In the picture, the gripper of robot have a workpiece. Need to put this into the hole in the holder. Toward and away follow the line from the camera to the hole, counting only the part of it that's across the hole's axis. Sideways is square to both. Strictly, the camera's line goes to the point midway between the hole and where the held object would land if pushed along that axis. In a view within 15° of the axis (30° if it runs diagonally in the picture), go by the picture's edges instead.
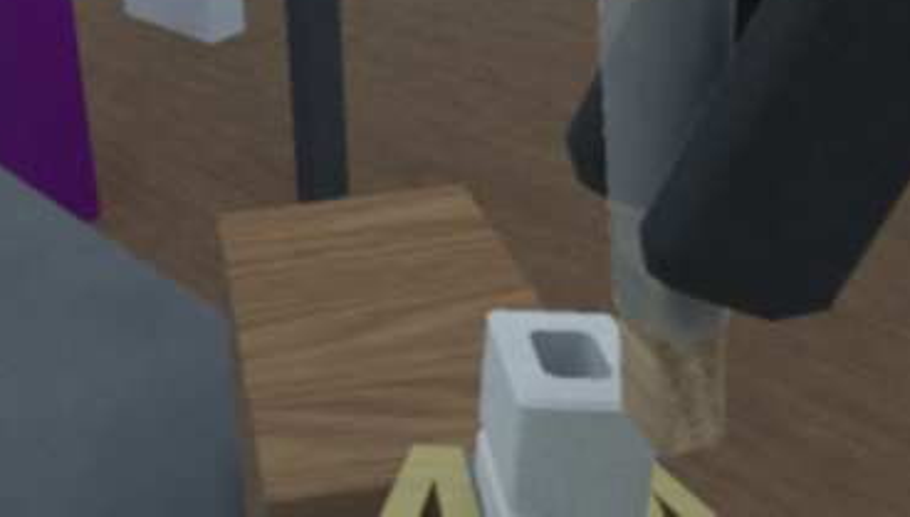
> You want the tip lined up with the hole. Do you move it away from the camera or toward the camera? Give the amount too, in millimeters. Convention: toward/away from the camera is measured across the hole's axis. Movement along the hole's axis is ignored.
away, 6.1 mm
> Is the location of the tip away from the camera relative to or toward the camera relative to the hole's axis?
toward
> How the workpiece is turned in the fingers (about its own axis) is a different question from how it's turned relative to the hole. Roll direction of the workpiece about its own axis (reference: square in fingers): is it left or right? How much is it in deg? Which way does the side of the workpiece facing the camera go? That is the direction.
right, 6 deg
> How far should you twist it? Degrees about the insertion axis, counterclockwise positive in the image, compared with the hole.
-10
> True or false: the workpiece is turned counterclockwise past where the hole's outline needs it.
True
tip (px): [670, 422]
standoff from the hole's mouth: 2.1 mm
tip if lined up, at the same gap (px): [572, 327]
